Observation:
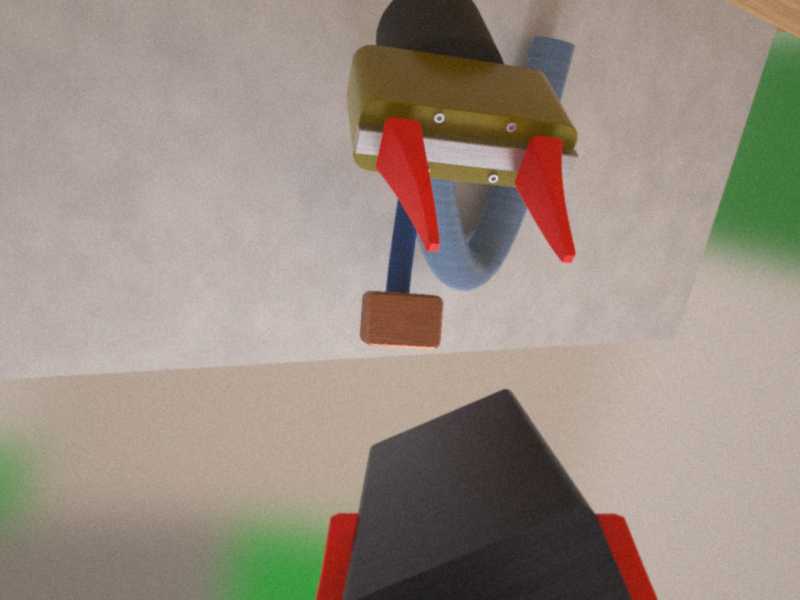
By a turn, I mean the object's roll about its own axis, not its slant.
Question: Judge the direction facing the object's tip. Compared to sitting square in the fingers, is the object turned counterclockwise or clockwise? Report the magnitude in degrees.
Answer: clockwise, 23 deg

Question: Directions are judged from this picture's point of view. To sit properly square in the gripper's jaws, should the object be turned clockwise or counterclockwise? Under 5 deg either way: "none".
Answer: clockwise
